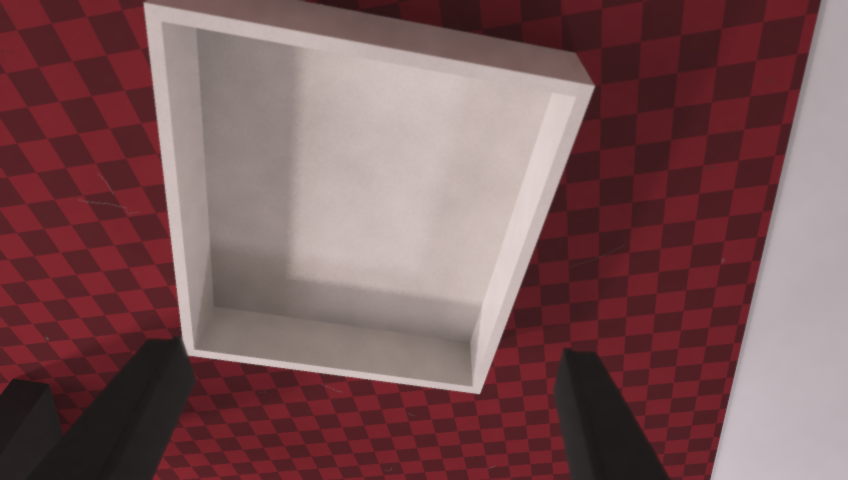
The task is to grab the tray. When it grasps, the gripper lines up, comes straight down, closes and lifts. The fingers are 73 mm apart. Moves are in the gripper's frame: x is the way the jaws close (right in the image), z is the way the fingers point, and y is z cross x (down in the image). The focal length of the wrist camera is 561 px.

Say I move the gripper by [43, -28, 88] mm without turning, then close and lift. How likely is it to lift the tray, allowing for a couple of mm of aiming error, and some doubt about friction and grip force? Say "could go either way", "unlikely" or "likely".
unlikely

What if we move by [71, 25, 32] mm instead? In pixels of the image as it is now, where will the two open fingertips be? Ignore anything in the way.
[514, 335] and [785, 343]

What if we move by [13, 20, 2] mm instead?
[273, 410] and [601, 420]

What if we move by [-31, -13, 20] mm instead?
[67, 239] and [408, 248]

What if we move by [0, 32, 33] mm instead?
[258, 345] and [519, 353]
